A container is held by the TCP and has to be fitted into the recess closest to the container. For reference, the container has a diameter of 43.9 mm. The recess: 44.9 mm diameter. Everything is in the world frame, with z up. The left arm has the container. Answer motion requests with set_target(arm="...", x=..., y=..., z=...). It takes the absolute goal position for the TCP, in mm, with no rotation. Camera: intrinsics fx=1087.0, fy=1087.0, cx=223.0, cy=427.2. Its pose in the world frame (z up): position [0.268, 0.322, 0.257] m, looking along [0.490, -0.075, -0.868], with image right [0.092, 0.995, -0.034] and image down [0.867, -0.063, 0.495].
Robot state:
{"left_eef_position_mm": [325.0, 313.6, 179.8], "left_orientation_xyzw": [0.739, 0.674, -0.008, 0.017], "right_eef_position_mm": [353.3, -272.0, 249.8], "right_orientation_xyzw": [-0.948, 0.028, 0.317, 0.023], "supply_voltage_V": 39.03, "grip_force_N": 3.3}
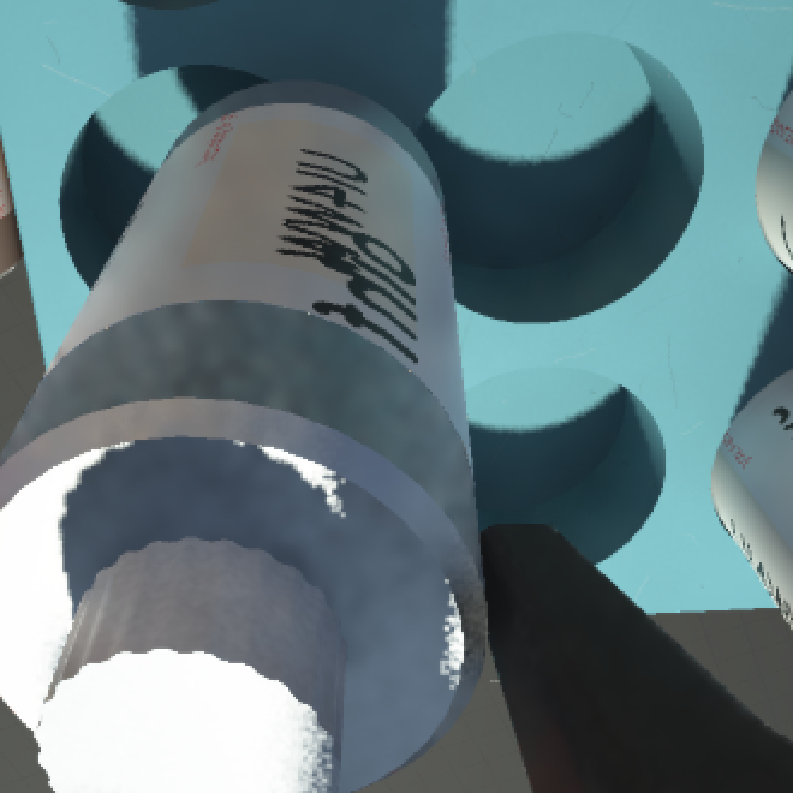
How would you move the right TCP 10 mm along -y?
set_target(arm="right", x=353.3, y=-282.0, z=249.8)

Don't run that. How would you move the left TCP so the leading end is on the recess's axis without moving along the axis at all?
set_target(arm="left", x=323.9, y=299.5, z=179.8)
